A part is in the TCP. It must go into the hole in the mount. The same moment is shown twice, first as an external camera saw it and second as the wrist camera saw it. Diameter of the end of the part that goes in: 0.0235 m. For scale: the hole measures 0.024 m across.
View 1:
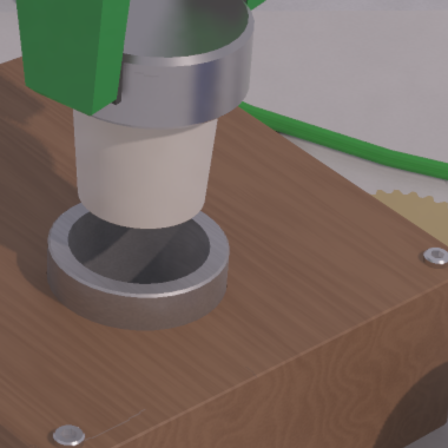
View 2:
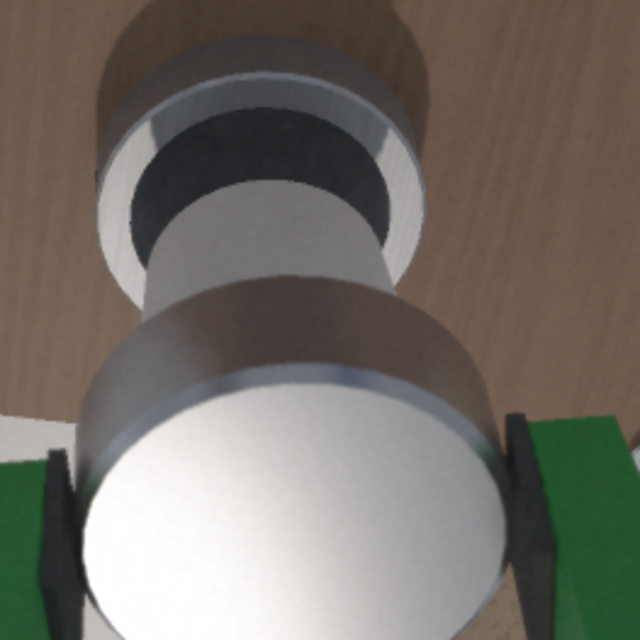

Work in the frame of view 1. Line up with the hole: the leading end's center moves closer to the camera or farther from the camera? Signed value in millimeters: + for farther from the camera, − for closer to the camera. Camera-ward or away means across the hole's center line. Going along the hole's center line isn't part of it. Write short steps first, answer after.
View 1: leading end at (141, 193), hole at (139, 242)
View 2: leading end at (265, 281), hole at (259, 220)
Let g be the gap along the axis, d the offset away from view 1's camera, and s the offset to the right in view 1
s ≈ 0.0 mm
In view 1 it looks 8.2 mm out along the axis: 0.82 g + 0.58 d = 8.2
In view 2 it looks 5.4 mm out along the axis: 0.55 g - 0.47 d + 0.69 s = 5.4
Solving: g = 9.9 mm, d = 0.1 mm
Answer: -0.1
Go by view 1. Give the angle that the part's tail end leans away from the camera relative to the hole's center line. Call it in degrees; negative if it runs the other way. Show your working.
Leading end at (141, 193)
30 mm back along its center line: (149, 35)
If it were straight, that would be at (149, 37)
The difference has a component of 1.9 px farther from the camera
At about 3.18 px/mm, that's 1.9 / 3.18 = 0.6 mm
Its tail end leans asin(0.6 / 30) = 1° that way, so its leading end points closer to the camera
Answer: 1
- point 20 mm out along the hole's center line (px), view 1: (144, 143)
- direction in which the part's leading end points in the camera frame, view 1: [-0.17, 0.77, 0.62]
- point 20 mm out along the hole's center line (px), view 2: (270, 352)
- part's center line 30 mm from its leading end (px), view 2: (289, 505)
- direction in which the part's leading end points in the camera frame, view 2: [0.03, -0.60, 0.80]
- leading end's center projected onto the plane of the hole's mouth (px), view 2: (260, 219)
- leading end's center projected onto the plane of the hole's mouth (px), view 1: (139, 242)
